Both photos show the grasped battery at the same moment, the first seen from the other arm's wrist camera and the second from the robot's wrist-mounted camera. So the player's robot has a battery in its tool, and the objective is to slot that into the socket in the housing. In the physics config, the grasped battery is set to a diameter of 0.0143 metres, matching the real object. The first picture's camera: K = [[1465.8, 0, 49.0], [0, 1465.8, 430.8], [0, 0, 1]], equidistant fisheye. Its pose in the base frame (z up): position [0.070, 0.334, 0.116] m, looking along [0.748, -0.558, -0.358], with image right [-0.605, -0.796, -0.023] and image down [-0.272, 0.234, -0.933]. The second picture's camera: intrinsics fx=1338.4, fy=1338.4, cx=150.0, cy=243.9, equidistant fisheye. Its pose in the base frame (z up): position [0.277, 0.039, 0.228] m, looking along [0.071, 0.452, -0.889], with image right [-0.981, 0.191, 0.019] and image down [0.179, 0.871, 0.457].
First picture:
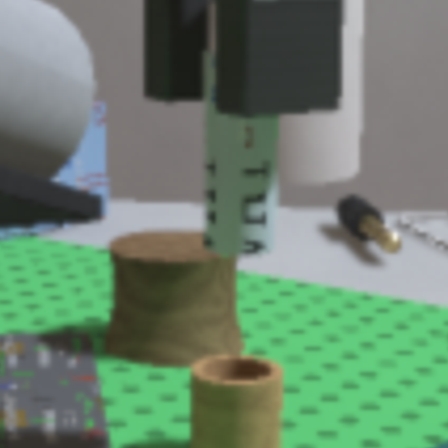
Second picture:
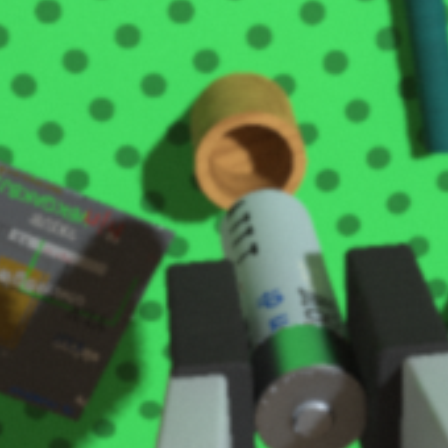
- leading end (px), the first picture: [239, 248]
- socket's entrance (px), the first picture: [237, 369]
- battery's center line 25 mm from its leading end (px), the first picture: [241, 125]
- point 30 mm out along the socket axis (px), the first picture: [239, 226]
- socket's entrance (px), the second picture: [251, 163]
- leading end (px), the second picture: [265, 231]
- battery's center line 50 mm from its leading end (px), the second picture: [312, 416]
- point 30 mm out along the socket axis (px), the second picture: [268, 244]
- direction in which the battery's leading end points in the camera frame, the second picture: [-0.04, -0.46, 0.89]
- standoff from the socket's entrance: 26 mm
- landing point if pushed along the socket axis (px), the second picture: [251, 163]
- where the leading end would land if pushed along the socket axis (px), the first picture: [237, 369]
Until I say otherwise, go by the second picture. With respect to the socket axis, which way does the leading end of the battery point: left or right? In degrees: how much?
left, 1°
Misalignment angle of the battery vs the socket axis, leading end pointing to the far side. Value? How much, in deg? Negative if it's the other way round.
0
